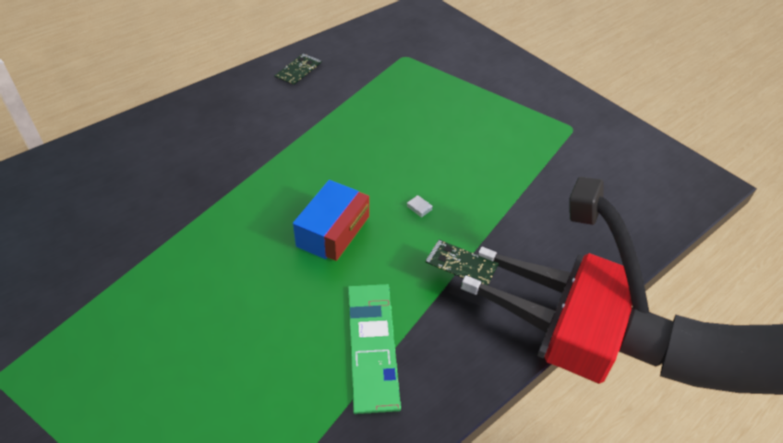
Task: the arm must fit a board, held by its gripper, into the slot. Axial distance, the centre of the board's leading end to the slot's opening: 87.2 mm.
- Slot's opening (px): [359, 217]
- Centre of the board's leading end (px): [432, 250]
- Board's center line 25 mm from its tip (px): [454, 259]
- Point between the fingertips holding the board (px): [471, 267]
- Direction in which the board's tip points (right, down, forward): [-0.89, -0.36, 0.28]
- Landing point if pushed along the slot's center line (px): [357, 220]
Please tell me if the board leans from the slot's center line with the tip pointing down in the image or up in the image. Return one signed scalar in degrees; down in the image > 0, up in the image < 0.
-0.5
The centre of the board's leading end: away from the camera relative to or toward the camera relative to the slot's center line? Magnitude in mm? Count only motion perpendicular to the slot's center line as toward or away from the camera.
Hard to tell from this view: somewhere between 9 mm toward and 4 mm away. I'd look again from closer, or from another side.
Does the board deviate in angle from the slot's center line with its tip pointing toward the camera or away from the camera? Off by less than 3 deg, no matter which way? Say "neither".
neither
